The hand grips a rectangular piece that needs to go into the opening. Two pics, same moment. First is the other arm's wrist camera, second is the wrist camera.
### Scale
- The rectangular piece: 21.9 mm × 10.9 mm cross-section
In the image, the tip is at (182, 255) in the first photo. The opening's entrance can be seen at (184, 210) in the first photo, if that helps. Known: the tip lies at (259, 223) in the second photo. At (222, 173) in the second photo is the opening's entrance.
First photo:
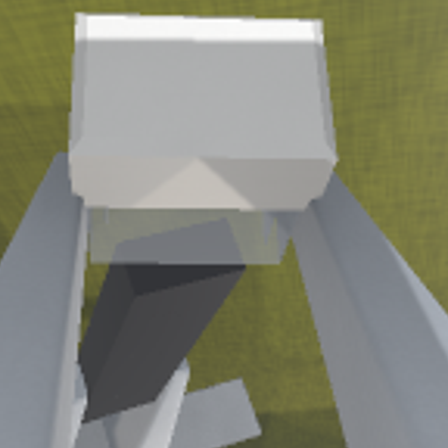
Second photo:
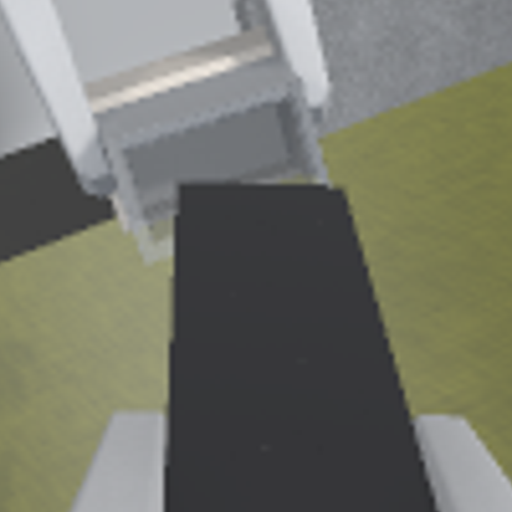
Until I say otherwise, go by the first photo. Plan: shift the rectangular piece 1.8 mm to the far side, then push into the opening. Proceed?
No. That move goes the wrong way. Tilt the rectangular piece's back end 8 degrees right, pivoting on its tip. Turn it 18 degrees counterclockwise, as seen from its back end. Move the rectangular piece 1.8 mm to the near side. Then guide it straight in.
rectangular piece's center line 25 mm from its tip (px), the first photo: (157, 303)
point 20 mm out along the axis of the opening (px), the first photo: (177, 259)
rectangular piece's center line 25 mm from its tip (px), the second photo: (266, 291)
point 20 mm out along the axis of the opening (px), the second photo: (245, 210)
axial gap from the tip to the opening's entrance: 22.0 mm
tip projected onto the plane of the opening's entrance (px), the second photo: (232, 181)
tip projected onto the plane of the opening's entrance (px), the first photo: (190, 201)
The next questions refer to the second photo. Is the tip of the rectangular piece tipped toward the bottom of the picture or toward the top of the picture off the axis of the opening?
up
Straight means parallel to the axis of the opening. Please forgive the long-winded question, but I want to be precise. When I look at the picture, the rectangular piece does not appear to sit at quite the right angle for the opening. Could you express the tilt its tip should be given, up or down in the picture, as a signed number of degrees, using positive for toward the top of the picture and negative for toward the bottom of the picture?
-2°
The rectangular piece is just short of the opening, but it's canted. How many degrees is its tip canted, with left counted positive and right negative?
-8°
